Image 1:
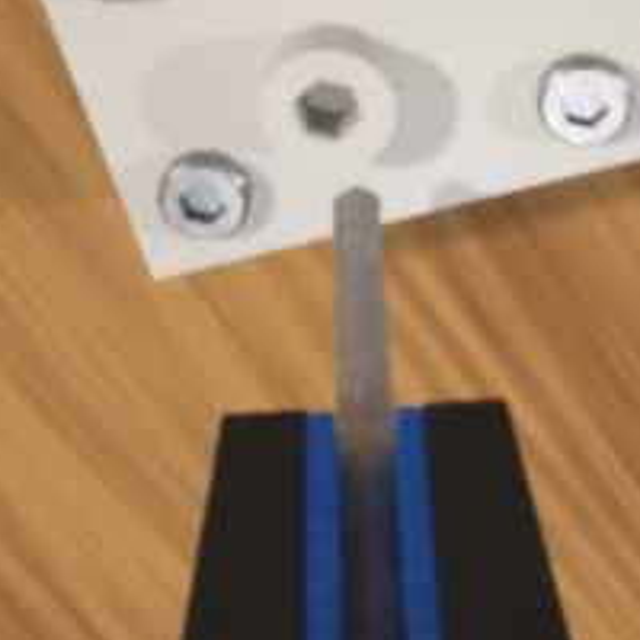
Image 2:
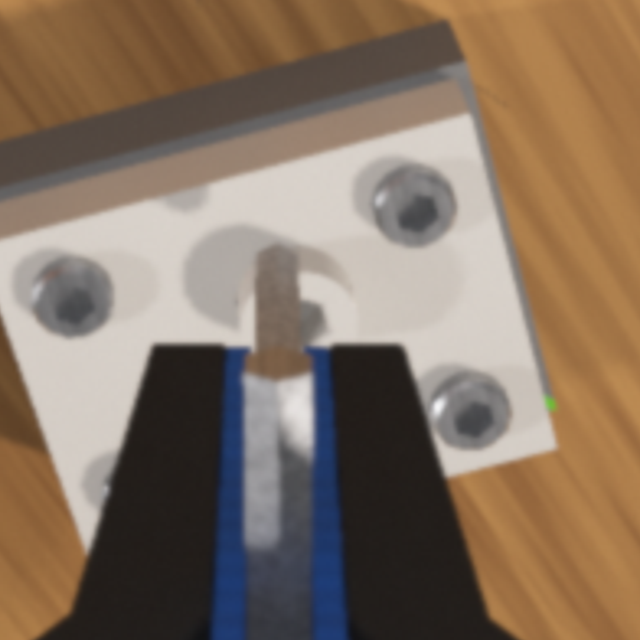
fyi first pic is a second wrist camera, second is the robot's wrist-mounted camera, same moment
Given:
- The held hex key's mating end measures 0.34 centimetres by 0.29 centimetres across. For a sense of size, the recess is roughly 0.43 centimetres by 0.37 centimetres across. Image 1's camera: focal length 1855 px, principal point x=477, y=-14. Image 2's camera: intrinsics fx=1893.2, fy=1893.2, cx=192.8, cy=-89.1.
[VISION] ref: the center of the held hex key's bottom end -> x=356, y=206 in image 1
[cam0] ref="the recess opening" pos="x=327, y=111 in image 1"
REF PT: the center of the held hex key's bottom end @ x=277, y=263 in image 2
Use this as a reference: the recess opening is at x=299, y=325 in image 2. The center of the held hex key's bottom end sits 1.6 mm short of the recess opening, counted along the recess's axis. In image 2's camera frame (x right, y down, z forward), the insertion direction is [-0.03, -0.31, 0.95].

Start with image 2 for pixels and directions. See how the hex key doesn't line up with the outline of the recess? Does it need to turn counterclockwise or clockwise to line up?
counterclockwise

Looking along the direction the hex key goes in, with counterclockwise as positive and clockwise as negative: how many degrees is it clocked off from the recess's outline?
-14.9°

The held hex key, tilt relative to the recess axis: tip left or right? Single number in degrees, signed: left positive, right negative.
-3.3

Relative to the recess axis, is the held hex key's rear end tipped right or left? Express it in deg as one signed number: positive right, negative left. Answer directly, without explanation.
-3.3

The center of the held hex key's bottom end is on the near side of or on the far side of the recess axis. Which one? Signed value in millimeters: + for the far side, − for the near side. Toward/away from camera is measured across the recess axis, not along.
-5.9

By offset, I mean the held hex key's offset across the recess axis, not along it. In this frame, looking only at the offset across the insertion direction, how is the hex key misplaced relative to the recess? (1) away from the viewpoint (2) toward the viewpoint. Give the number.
2

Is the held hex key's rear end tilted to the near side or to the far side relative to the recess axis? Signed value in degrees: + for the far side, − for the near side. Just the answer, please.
-4.5

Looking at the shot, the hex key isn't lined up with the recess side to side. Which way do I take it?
Right

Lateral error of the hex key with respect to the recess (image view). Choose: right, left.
Left
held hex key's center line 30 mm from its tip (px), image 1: x=371, y=553
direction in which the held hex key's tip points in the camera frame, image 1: [-0.08, -0.45, 0.89]
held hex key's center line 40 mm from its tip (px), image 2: x=279, y=611
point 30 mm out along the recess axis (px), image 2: x=343, y=603
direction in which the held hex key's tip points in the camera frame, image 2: [0.04, -0.24, 0.97]
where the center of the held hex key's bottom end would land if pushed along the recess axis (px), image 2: x=275, y=252
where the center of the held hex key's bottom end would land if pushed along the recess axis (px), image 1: x=357, y=193
